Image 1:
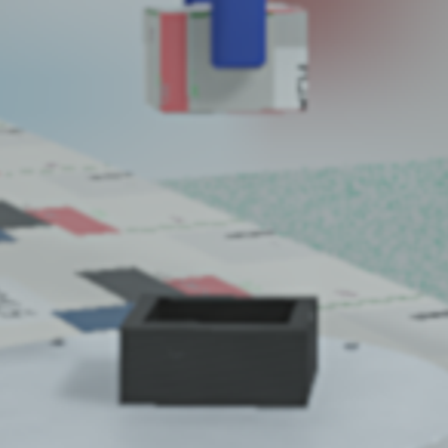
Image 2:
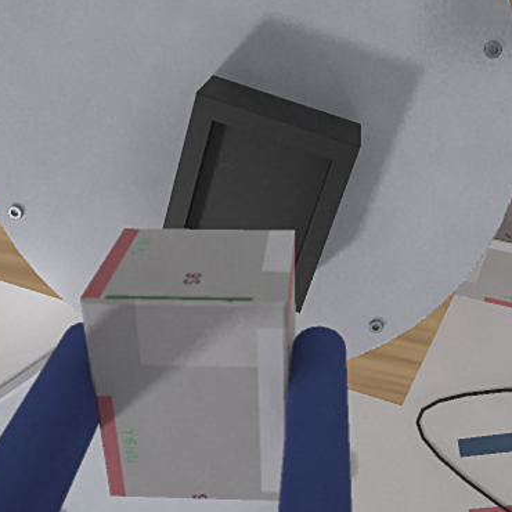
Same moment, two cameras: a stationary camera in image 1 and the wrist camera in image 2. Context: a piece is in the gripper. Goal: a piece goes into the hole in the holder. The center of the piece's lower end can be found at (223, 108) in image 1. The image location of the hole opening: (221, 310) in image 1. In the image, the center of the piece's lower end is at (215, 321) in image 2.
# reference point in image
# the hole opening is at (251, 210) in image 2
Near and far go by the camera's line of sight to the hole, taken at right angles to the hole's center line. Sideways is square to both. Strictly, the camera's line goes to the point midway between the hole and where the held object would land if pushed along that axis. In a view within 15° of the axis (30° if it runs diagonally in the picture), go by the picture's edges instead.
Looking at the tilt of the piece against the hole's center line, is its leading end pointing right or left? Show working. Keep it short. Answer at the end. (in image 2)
Leading end at (215, 321)
20 mm back along its center line: (199, 379)
If it were straight, that would be at (193, 378)
The difference has a component of 5.2 px right
At about 5.74 px/mm, that's 5.2 / 5.74 = 0.9 mm
Its back end leans asin(0.9 / 20) = 3° that way, so its leading end points left
Answer: left
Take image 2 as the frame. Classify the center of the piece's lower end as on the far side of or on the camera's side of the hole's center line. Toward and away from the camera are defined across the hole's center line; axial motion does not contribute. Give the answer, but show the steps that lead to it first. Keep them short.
Image 2: leading end at (215, 321), hole at (251, 210)
Image 1: leading end at (223, 108), hole at (221, 310)
Let g be the gap along the axis, d the offset away from image 2's camera, and s the offset to the right in image 2
s ≈ 1.3 mm
In image 2 it looks 23.2 mm out along the axis: 0.39 g + 0.92 d - 0.01 s = 23.2
In image 1 it looks 56.3 mm out along the axis: 0.98 g - 0.04 d + 0.22 s = 56.3
Solving: g = 57.2 mm, d = 1.0 mm
Answer: far side
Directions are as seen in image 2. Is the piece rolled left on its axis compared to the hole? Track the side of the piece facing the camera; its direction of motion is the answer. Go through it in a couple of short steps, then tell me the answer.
Across its leading end, its midline runs from (139, 319) to (292, 322)
Matched to the hole, that would run from (140, 299) to (288, 342)
So it's rolled about 18° left
Answer: yes
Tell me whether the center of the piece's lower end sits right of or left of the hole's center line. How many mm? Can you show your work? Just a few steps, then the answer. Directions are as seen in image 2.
Leading end at (215, 321), hole at (251, 210)
Gap along the axis ≈ 57.5 mm
Pushed straight in, it lands at (255, 214)
Its miss has a component of 5.0 px right
Scale that way ≈ 3.71 px/mm
Offset = 5.0 / 3.71 = 1.3 mm
Answer: 1.3 mm right
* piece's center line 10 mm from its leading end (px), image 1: (223, 72)
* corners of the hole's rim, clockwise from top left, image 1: (158, 297), (298, 299), (288, 324), (141, 322)
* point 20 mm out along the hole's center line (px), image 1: (221, 241)
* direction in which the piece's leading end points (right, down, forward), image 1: [0.00, 1.00, 0.10]
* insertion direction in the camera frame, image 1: [-0.01, 0.99, 0.14]
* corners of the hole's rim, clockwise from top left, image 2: (212, 120), (332, 159), (286, 291), (176, 256)
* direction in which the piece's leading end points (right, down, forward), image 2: [0.05, -0.44, 0.90]
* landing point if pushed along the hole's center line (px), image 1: (224, 309)
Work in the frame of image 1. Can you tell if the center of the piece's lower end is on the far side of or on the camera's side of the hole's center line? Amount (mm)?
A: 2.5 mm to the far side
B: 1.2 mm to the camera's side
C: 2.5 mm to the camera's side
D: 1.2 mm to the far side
D
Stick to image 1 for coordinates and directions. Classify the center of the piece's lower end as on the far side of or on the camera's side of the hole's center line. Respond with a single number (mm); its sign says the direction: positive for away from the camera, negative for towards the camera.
+1.2
